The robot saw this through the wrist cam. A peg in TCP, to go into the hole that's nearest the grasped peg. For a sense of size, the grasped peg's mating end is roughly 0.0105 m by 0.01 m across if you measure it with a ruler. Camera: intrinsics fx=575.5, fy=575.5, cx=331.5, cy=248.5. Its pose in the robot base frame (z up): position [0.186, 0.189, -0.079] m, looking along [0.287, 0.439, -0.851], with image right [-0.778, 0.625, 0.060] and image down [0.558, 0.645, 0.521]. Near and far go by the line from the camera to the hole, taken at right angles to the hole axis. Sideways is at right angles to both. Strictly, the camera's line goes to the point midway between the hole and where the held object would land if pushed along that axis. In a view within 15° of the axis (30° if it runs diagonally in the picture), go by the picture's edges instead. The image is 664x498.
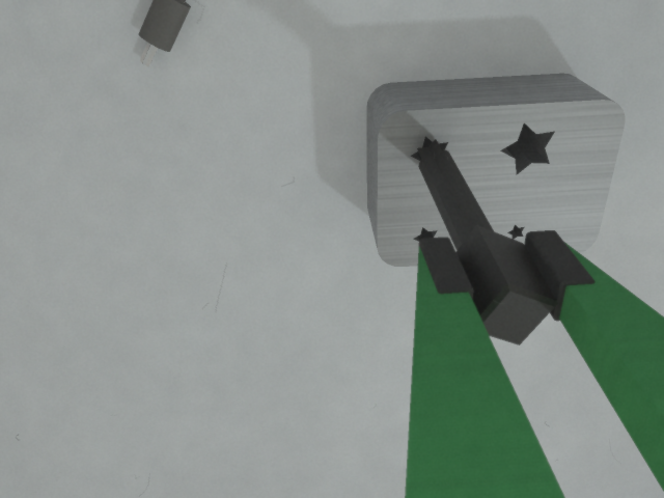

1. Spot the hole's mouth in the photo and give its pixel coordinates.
[430, 154]
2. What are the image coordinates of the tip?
[431, 154]
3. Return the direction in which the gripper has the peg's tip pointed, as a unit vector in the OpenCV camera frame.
[-0.10, -0.60, 0.79]
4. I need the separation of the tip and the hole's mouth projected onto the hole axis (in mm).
0.7 mm
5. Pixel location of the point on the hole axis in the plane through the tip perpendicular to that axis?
[431, 155]
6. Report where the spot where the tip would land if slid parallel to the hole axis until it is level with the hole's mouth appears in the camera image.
[430, 153]
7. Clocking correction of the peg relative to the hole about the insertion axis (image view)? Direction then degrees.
CCW 28.2 deg
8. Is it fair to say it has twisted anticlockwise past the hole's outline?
No
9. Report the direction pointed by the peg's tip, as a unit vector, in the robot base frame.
[-0.03, -0.10, -0.99]
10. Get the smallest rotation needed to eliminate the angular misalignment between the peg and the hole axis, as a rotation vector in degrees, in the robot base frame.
[6, -2, 0]
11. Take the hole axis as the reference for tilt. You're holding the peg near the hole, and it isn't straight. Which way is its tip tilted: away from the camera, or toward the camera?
toward
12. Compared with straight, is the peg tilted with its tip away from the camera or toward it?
It's tilted with its tip toward the camera.
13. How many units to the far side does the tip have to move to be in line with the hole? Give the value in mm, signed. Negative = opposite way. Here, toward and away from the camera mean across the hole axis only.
+0.3
